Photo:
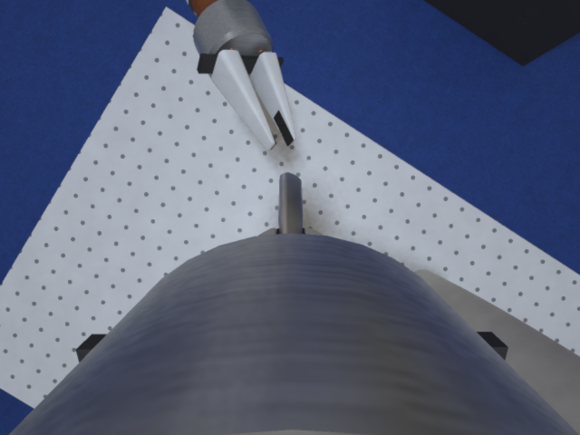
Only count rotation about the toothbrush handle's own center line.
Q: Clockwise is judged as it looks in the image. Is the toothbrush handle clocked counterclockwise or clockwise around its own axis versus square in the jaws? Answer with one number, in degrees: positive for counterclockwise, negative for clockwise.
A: -29
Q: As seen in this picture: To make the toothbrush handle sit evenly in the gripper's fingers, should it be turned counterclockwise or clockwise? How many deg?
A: 29° counterclockwise
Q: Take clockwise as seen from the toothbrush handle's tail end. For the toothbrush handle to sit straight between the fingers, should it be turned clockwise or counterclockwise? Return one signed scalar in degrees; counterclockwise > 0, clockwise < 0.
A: +29
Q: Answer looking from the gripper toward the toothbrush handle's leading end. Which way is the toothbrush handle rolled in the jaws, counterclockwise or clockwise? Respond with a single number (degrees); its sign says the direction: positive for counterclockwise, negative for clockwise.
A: -29
